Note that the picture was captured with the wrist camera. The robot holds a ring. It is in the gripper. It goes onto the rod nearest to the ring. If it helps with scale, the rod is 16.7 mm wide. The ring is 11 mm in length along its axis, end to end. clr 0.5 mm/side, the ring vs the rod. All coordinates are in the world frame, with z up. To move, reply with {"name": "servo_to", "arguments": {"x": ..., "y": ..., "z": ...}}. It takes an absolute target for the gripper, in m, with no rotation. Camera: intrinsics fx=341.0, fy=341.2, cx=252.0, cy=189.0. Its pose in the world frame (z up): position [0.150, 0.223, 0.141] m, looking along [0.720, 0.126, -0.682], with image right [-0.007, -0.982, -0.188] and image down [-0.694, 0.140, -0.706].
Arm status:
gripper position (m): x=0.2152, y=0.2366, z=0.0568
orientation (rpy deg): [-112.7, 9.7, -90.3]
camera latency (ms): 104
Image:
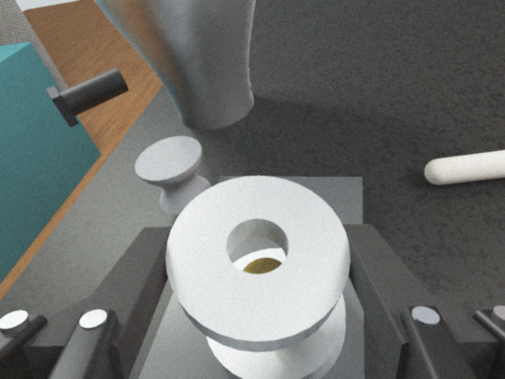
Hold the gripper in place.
{"name": "servo_to", "arguments": {"x": 0.2152, "y": 0.2366, "z": 0.0568}}
